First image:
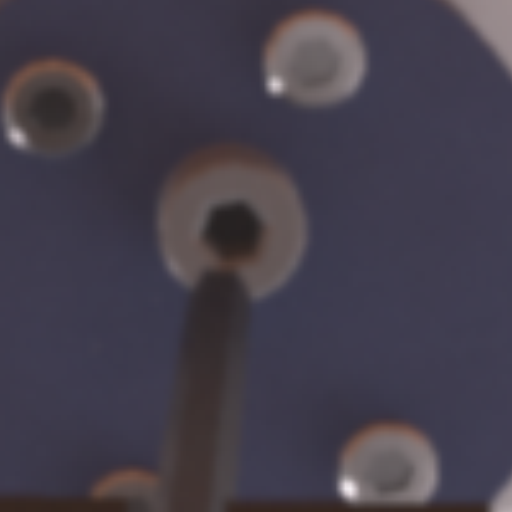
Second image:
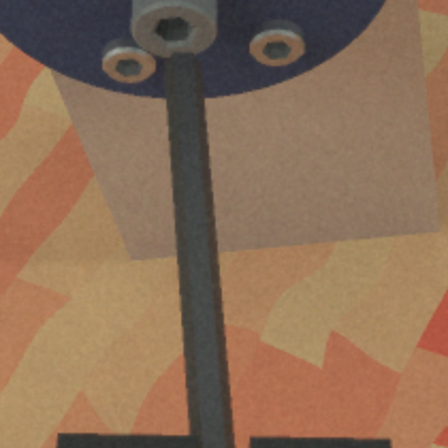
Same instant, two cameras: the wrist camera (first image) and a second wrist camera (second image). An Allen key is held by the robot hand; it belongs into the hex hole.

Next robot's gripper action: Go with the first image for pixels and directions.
Swing the Allen key's tail end 4° right, pivoting on its tip. Roll it 12° counterclockwise, as seen from its tail end. Shift the Allen key 1.1 mm right and 2.6 mm up in the image. Then guide it straight in.
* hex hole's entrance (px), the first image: (232, 232)
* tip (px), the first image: (220, 293)
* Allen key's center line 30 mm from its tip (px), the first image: (201, 441)
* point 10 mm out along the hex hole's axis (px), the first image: (240, 268)
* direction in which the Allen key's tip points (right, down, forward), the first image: [0.07, -0.18, 0.98]
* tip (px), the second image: (182, 61)
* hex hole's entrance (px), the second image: (173, 32)
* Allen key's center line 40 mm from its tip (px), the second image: (208, 387)
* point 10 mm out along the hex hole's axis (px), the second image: (172, 102)
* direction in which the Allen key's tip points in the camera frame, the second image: [-0.07, -0.81, 0.58]
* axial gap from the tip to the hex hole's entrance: 6.3 mm
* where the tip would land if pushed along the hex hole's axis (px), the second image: (183, 17)
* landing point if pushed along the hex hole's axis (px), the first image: (216, 269)
